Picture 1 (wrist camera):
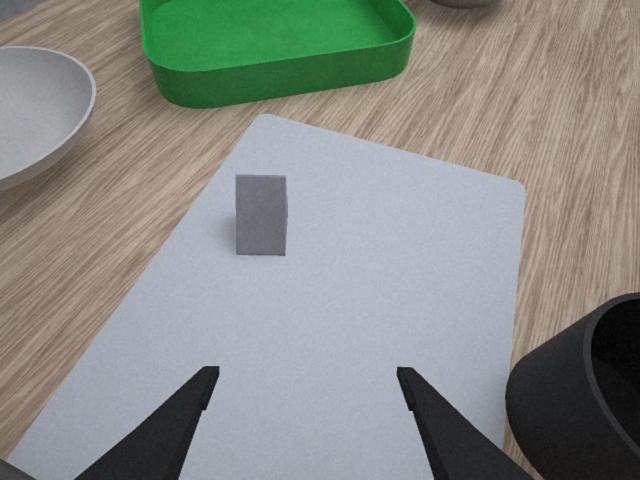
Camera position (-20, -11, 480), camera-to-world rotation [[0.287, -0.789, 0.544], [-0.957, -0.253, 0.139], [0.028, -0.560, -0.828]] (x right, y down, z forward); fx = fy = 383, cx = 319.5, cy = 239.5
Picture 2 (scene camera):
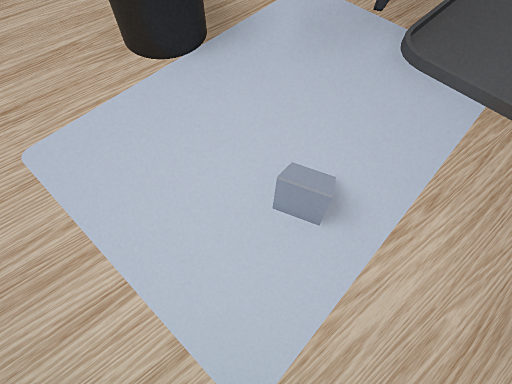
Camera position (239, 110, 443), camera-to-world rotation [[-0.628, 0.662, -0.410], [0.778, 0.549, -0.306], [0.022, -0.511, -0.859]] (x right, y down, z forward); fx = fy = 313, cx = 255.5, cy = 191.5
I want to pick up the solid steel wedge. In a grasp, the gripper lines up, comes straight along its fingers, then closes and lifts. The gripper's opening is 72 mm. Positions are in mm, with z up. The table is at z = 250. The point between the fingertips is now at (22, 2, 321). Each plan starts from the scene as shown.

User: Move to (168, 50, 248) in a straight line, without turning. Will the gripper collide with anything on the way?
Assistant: Yes.

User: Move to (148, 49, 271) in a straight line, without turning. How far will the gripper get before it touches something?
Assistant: About 132 mm

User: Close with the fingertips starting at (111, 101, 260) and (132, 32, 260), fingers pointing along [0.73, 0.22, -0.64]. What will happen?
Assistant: It's held firmly, and lifts cleanly.

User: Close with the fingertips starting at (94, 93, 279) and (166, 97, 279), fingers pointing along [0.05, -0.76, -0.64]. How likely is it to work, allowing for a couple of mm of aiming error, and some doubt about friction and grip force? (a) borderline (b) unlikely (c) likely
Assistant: b

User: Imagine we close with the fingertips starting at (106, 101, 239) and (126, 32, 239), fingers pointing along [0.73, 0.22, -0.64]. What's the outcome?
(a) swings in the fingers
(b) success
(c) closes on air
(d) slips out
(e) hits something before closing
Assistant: e

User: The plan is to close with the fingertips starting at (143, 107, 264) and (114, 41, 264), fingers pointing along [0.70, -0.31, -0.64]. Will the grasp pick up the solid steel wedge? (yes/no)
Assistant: no
